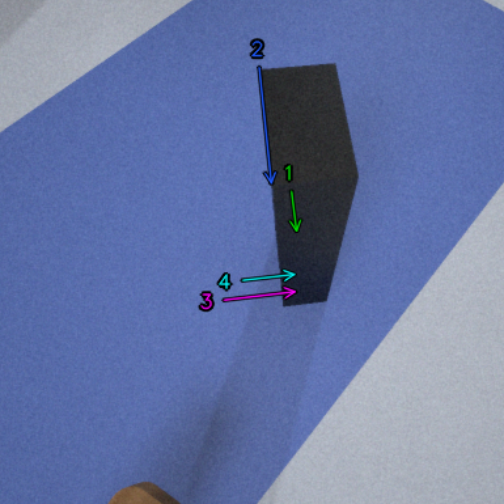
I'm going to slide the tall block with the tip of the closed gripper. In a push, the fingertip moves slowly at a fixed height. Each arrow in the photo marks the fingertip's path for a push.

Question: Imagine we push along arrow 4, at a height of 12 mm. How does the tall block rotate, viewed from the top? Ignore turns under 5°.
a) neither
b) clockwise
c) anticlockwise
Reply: c
